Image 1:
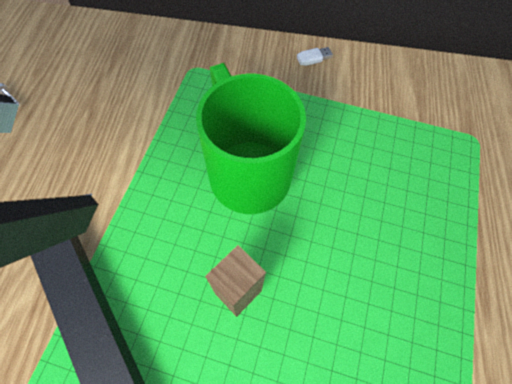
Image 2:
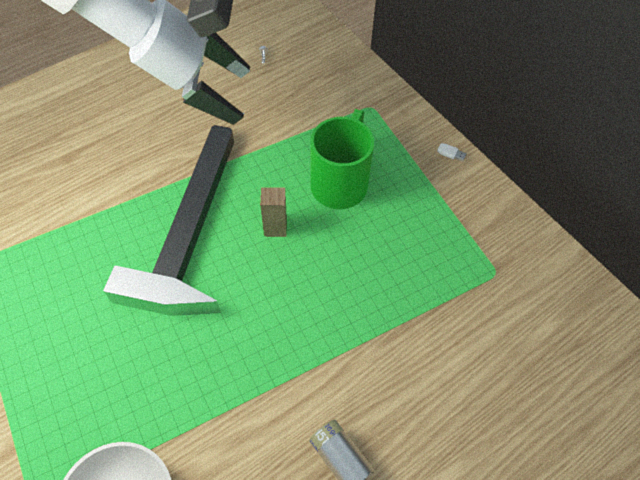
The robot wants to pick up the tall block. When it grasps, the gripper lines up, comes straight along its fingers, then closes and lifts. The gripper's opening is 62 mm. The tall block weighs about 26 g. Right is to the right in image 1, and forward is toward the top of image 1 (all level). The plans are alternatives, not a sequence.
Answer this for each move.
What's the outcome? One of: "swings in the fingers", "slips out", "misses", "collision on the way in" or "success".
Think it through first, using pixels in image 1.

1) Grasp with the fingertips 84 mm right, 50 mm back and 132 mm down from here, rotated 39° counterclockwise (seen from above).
Open fingertips: (198, 305) and (281, 318)
Their height above the table: 4 mm
Way in: a finger hits the table at (280, 328).
Answer: collision on the way in

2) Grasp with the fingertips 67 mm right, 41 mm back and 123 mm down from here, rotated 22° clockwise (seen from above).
Open fingertips: (202, 256) and (229, 340)
Their height above the table: 13 mm
Way in: clear.
The fingers overlap it by 8 mm from their tips.
They meet a corner or a slope.
That's too steep for friction to hold.
Answer: slips out

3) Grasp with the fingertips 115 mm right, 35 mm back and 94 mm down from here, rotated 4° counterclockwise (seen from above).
Open fingertips: (251, 249) and (322, 314)
Their height above the table: 41 mm
Way in: a finger hits the tall block at (209, 280).
Answer: collision on the way in

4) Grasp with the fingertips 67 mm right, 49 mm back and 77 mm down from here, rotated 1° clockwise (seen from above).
Open fingertips: (176, 261) and (243, 341)
Their height above the table: 59 mm
Way in: clear.
Between the pads: nothing. They close 1 mm short of it.
Answer: misses

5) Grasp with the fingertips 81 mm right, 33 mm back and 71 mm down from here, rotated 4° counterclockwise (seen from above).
Open fingertips: (196, 235) and (270, 307)
Their height above the table: 65 mm
Way in: clear.
The fingers overlap it by 12 mm from their tips.
Width at the pads: 23 mm
Once gripped, the pads press on it head-on.
Weight: about 26 g
Center of mass: (237, 284)
The pads can hold that.
Answer: success
